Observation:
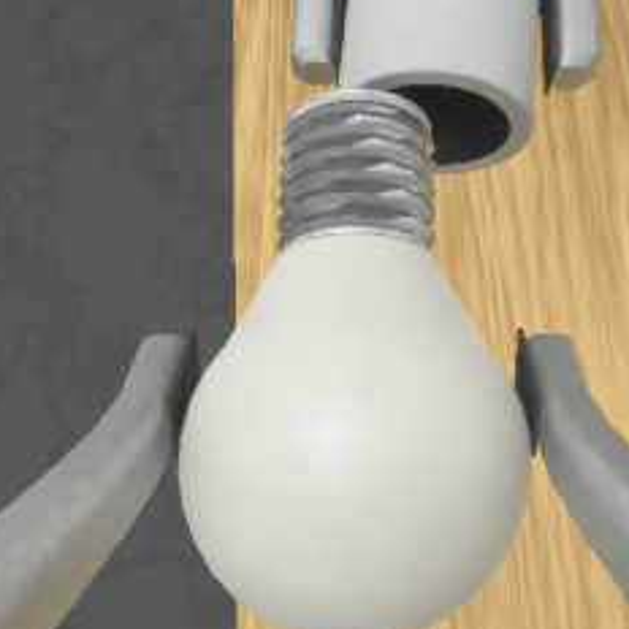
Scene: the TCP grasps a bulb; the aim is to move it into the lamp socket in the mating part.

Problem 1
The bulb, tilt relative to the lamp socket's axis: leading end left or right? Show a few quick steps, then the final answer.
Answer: Leading end at (357, 127)
50 mm back along its center line: (356, 415)
If it were straight, that would be at (325, 414)
The difference has a component of 30.7 px right
At about 6.63 px/mm, that's 30.7 / 6.63 = 4.6 mm
Its rear end leans asin(4.6 / 50) = 5° that way, so its leading end points left
Final answer: Left
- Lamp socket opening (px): (433, 127)
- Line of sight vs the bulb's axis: 59 deg
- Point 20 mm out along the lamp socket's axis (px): (424, 231)
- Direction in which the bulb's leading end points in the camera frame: [0.00, -0.93, 0.37]
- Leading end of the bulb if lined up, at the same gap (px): (431, 143)
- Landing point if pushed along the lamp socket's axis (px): (359, 110)
